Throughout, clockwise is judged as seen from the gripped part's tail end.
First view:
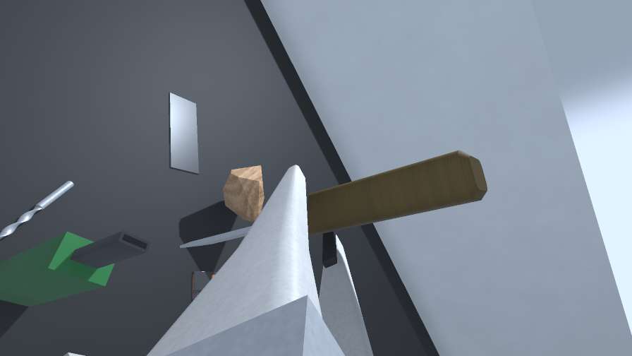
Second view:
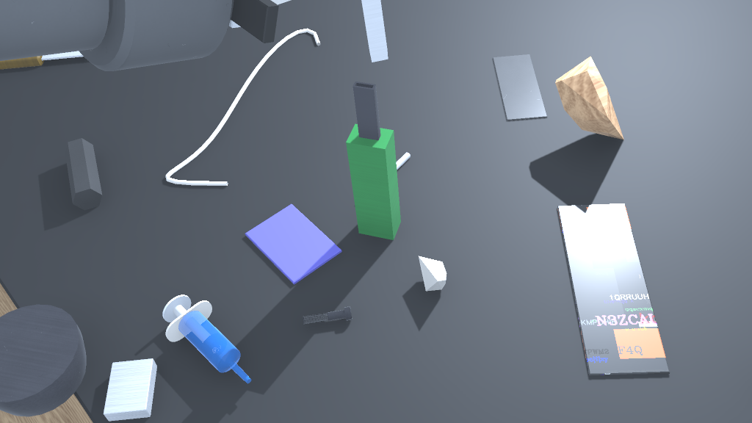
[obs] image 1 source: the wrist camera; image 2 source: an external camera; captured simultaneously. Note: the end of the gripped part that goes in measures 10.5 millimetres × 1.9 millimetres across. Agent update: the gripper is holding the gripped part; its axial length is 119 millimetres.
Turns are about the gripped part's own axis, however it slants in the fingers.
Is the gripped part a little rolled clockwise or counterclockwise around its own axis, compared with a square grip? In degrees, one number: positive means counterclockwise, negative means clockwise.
-31.8
